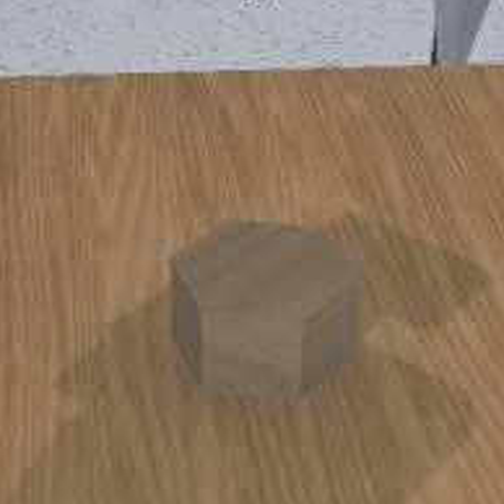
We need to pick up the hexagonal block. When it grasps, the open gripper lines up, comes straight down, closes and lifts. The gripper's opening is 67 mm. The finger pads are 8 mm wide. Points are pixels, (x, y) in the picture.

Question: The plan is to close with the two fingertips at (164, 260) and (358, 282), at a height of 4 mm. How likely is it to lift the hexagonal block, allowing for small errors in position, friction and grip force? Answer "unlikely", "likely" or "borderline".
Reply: unlikely
